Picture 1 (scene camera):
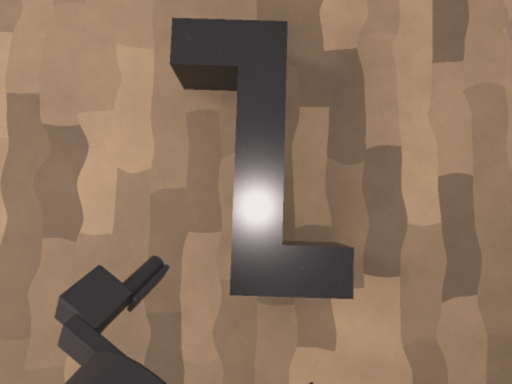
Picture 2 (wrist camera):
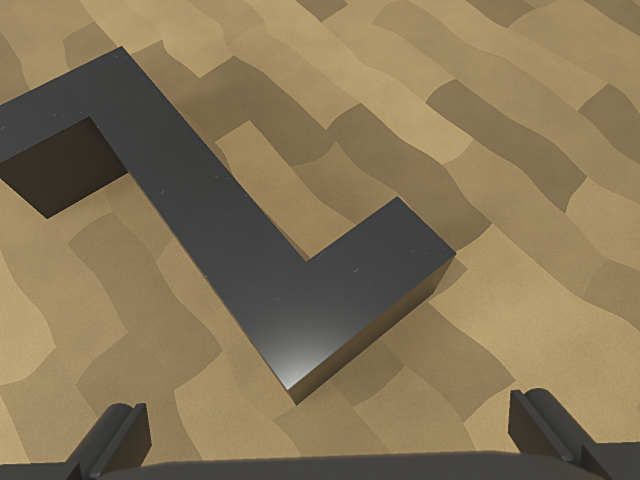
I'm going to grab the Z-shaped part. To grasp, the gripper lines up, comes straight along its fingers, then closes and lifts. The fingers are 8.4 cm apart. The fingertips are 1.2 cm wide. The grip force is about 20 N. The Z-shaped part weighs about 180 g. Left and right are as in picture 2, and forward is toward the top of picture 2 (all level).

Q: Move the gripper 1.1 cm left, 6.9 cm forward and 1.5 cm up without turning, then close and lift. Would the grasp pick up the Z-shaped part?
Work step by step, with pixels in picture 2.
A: Open fingertips: [133, 149] and [437, 137]
Their height above the table: 6.0 cm
Way in: clear.
Between the pads: nothing. They close 2.7 cm short of it.
Answer: No.

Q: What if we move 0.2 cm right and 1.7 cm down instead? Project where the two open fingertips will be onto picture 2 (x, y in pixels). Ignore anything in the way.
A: [180, 429] and [492, 418]
